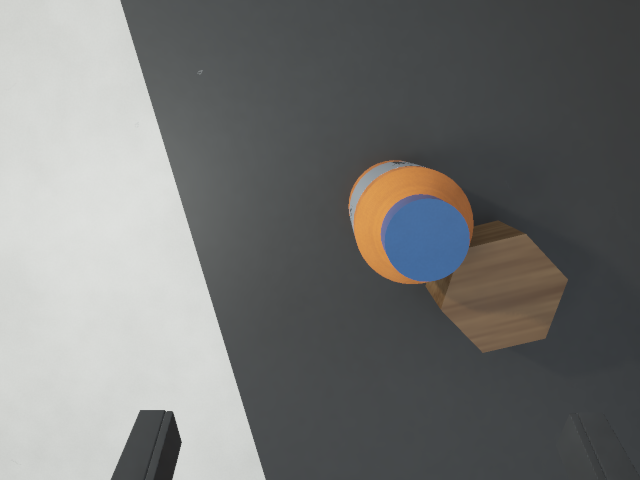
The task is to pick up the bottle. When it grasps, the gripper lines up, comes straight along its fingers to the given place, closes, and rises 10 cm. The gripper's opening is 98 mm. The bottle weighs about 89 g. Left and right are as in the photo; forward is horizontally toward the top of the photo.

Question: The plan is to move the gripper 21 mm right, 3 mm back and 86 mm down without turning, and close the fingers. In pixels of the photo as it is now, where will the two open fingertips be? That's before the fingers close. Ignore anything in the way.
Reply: [287, 323] and [522, 324]

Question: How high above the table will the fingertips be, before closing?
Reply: 54 mm

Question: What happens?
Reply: The fingers miss it, and close on air.

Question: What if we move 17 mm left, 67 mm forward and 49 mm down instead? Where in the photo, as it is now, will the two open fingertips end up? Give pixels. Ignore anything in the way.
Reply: [159, 155] and [461, 154]

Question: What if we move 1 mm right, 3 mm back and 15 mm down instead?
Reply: [197, 406] and [541, 408]

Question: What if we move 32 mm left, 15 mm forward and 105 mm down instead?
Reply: [171, 269] and [390, 270]
